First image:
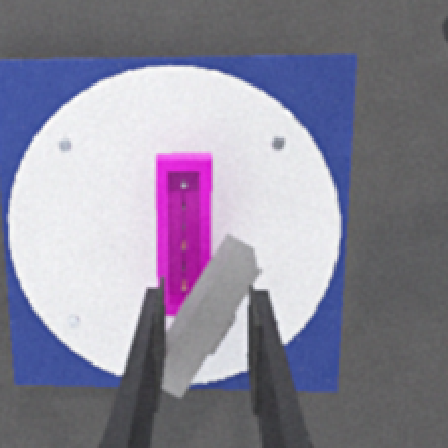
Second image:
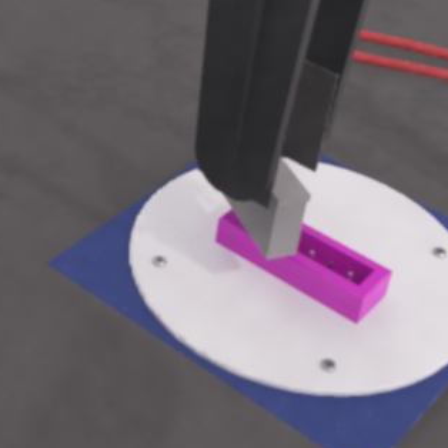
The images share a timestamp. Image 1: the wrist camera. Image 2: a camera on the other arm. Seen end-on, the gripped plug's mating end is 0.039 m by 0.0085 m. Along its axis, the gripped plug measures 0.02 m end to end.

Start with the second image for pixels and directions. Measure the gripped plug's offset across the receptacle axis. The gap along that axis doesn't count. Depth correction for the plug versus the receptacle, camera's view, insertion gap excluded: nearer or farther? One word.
nearer

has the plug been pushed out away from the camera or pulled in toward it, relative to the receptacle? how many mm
pushed out away from the camera, 2 mm

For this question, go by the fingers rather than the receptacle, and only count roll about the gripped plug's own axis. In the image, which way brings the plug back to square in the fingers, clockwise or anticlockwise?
anticlockwise

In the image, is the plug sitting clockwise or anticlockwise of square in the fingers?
clockwise

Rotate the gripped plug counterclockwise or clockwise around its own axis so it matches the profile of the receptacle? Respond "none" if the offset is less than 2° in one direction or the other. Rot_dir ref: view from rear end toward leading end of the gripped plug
counterclockwise

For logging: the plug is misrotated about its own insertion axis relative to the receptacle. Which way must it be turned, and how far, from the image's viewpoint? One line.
counterclockwise 30 degrees
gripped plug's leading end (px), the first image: (204,298)
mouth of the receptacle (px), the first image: (183,240)
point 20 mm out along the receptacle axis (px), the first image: (182,263)
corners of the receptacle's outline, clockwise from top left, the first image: (167,171), (199,170), (199,305), (168,305)
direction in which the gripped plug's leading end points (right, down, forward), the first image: [0.10, -0.29, 0.95]
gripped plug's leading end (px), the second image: (248,211)
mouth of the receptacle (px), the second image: (303,242)
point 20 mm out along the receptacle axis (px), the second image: (316,184)
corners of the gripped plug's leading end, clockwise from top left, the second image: (206,171), (233,167), (295,254), (266,260)
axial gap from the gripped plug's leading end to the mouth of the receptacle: 6 mm
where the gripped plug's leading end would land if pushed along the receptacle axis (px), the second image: (246,226)
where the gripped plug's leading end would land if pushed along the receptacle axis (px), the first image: (204,291)
